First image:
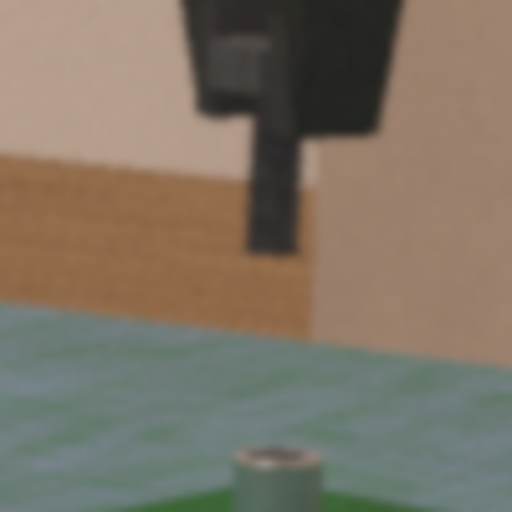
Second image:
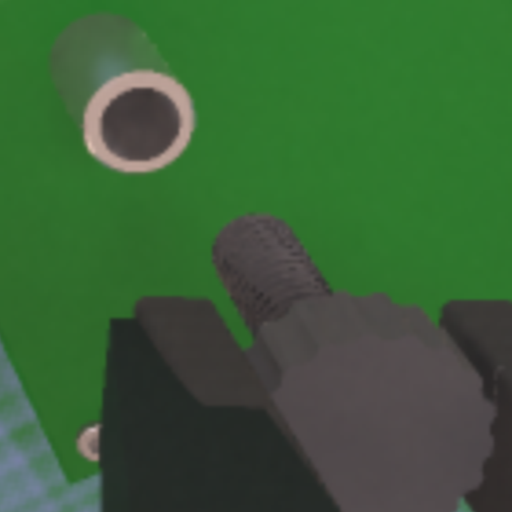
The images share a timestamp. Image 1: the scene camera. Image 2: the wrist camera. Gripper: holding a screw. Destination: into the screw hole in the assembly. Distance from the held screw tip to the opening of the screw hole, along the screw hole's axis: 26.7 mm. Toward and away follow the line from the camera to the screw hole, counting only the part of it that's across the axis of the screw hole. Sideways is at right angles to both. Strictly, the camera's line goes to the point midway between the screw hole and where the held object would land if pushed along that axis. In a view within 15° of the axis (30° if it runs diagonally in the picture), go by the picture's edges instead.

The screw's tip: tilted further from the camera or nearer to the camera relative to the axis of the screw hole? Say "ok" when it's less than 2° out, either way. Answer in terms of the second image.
ok
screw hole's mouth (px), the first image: (277, 455)
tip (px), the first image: (271, 253)
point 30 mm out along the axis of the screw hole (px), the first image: (283, 231)
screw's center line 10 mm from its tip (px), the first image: (275, 178)
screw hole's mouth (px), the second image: (140, 124)
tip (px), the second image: (252, 249)
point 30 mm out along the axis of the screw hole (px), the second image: (232, 272)
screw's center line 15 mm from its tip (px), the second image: (311, 344)
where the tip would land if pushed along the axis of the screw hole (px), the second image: (168, 121)
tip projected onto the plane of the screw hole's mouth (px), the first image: (266, 451)
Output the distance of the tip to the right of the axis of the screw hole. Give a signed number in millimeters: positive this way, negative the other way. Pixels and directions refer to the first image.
-2
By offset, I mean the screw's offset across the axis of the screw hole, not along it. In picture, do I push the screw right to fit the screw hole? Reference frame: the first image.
Yes
